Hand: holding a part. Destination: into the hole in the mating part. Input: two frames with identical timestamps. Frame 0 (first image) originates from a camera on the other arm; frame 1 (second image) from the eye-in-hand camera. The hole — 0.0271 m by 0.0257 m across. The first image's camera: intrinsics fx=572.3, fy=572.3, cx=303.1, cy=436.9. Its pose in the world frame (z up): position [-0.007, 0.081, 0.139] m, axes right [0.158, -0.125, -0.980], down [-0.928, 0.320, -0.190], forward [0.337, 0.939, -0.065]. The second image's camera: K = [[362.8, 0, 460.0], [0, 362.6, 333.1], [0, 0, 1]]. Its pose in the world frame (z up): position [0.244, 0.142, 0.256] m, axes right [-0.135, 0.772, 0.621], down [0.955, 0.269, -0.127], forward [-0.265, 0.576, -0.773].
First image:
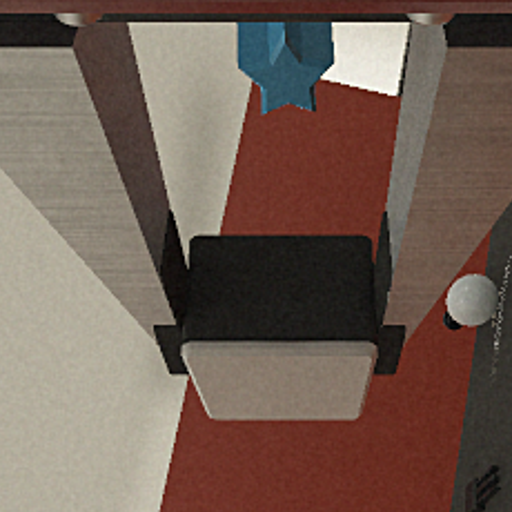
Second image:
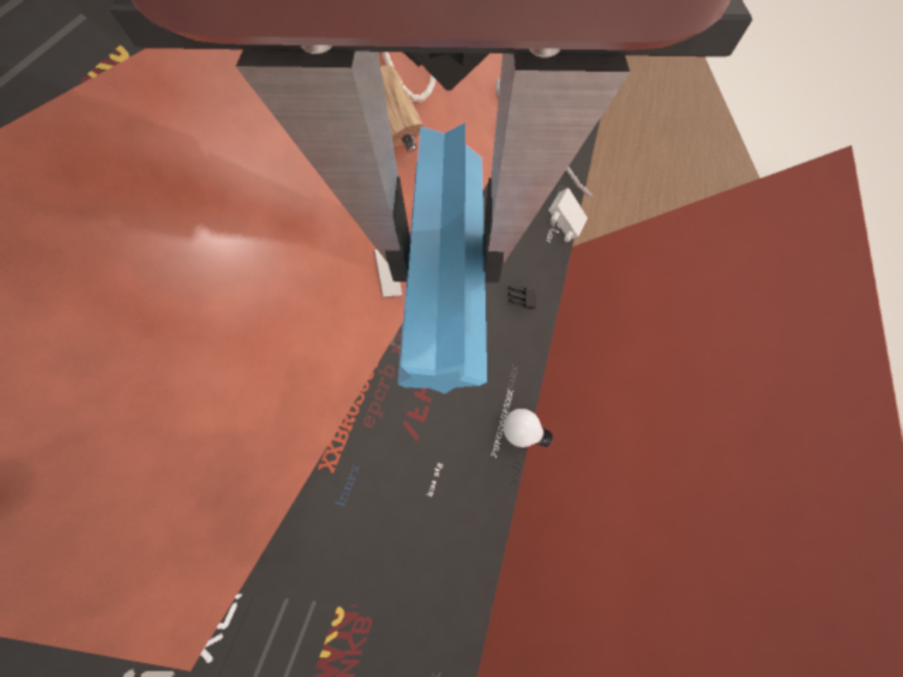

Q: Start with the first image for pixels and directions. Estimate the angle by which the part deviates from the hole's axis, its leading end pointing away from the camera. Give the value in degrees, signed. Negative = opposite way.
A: 0
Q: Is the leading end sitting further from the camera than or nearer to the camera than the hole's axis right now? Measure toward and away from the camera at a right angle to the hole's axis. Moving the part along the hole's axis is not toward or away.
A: Further
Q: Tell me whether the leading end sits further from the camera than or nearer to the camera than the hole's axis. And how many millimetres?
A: 3 mm further
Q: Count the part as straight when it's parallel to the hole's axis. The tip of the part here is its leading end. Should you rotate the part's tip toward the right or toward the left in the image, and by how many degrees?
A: Toward the left, 2°
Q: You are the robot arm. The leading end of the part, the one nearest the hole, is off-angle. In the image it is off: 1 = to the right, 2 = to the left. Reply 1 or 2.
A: 1
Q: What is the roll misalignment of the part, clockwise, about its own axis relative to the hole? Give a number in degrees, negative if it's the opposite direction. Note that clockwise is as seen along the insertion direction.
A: 19
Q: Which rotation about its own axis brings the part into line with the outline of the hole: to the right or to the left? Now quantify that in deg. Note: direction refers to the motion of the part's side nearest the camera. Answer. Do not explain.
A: 19 deg right
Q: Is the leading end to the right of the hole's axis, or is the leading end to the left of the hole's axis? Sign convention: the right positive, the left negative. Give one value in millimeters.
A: 0
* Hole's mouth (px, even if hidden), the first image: x=283, y=285
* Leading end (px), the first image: x=287, y=82
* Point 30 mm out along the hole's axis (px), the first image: x=284, y=182
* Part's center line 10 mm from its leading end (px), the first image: x=286, y=56
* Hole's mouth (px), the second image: x=449, y=35
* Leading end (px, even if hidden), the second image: x=447, y=149
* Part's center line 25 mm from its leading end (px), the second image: x=445, y=197
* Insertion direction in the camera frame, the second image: [0.03, -0.92, 0.38]
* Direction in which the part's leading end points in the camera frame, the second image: [0.01, -0.91, 0.42]
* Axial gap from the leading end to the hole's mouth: 68 mm
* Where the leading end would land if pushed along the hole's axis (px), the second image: x=454, y=42
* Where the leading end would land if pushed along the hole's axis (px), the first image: x=284, y=293
